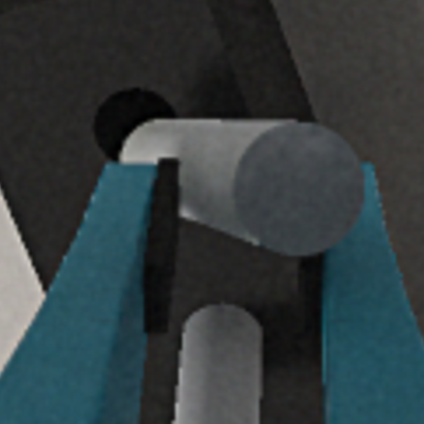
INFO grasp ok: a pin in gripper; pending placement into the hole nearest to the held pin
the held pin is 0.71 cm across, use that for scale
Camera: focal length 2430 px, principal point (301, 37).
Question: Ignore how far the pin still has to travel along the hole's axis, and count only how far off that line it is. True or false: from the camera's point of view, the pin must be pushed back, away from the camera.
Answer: True

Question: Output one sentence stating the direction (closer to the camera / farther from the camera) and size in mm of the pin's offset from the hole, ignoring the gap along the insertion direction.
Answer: The pin is 2 mm closer to the camera.

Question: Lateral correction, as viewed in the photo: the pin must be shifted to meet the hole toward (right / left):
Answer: Left

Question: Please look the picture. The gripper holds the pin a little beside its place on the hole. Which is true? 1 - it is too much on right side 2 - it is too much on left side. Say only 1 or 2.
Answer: 1

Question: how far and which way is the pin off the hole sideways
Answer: 3 mm right

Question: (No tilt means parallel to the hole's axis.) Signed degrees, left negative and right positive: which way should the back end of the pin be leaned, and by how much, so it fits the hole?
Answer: -6°

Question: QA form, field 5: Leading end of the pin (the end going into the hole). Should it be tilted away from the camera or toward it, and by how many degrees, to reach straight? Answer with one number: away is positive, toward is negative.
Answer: -23°

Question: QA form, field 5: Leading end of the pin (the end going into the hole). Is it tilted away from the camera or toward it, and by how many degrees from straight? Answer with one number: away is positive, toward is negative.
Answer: 23°
